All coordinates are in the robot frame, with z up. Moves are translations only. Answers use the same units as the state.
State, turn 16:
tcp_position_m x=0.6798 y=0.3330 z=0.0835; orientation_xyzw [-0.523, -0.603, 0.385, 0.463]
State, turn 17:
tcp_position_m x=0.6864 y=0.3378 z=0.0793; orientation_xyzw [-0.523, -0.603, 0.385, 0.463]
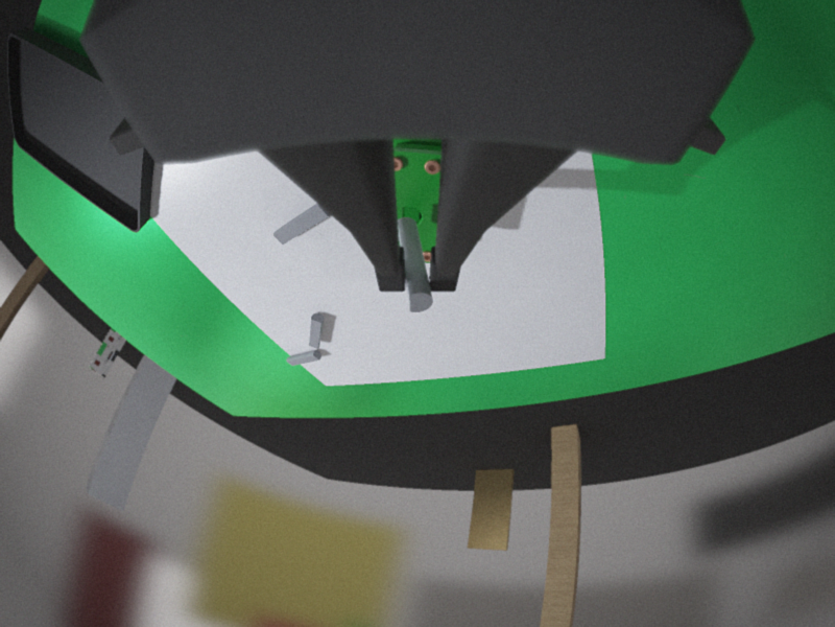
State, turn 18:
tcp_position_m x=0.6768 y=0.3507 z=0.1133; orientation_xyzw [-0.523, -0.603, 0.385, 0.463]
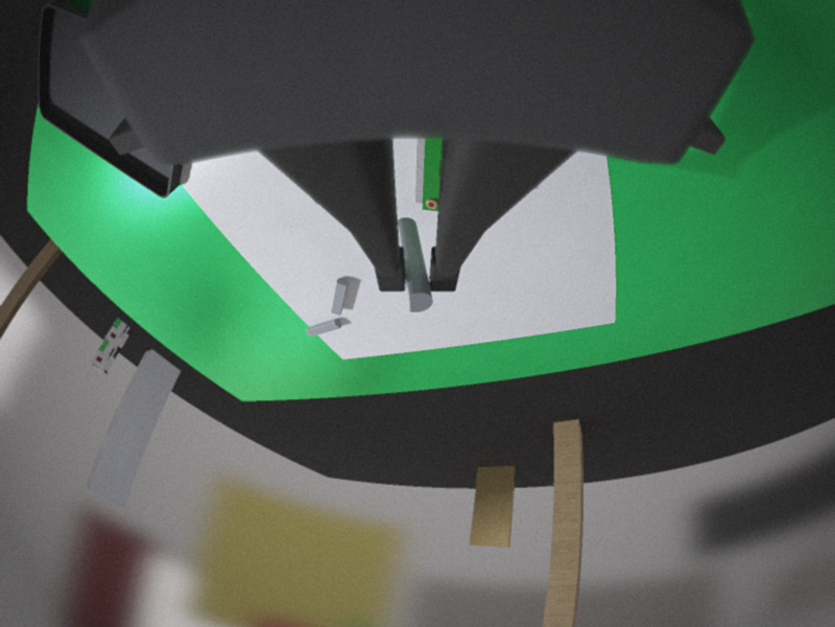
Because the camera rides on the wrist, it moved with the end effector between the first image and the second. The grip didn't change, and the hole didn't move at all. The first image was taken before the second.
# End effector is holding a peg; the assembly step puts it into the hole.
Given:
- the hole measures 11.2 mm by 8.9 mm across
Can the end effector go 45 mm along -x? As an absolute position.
x=0.6318 y=0.3507 z=0.1133
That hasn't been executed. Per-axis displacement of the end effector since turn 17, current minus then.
x=-0.0096 y=0.0129 z=0.0340
